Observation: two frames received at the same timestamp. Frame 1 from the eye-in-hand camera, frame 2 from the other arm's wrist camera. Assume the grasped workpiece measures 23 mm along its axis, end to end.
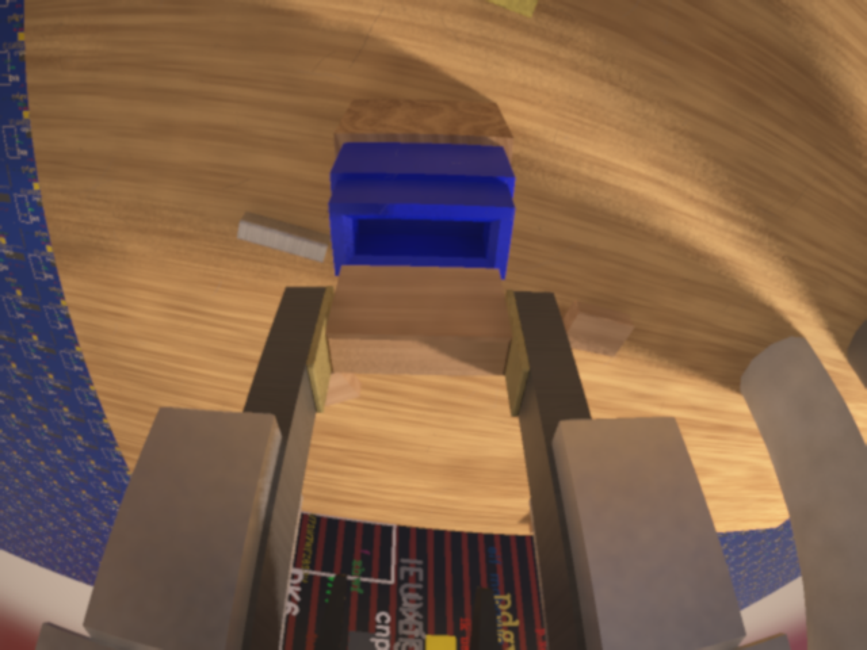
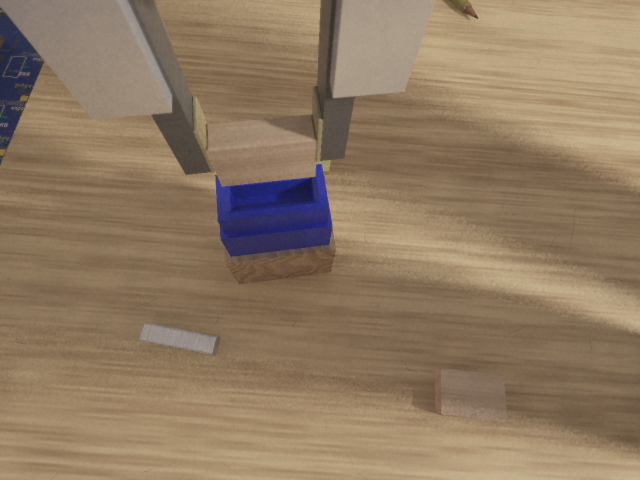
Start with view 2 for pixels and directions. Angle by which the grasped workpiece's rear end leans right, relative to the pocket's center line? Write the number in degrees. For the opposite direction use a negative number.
0
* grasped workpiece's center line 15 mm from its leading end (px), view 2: (263, 146)
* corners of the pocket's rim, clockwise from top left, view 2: (228, 184), (311, 175), (315, 198), (230, 208)
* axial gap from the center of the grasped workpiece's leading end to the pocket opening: 17.5 mm
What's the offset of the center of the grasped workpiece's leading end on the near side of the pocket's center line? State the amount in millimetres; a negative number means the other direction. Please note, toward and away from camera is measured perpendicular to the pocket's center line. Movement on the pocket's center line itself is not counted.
0.3
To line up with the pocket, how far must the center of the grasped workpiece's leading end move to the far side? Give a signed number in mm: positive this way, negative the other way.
0.3
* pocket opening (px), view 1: (420, 242)
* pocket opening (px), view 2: (271, 191)
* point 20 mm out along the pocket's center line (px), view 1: (419, 289)
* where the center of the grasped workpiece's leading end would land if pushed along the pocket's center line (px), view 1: (420, 243)
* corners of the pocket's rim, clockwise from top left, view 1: (350, 222), (491, 225), (487, 262), (353, 259)
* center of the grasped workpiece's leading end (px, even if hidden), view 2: (267, 170)
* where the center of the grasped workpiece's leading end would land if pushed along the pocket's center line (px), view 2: (271, 192)
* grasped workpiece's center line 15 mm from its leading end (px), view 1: (418, 328)
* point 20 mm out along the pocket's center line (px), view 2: (267, 166)
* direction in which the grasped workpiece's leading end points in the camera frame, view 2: [-0.04, 0.35, 0.94]
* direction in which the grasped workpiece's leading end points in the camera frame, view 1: [-0.01, -0.65, 0.76]
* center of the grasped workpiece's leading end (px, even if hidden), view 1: (419, 284)
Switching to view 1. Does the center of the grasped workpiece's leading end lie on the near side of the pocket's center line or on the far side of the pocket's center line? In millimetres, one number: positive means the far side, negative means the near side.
0.3
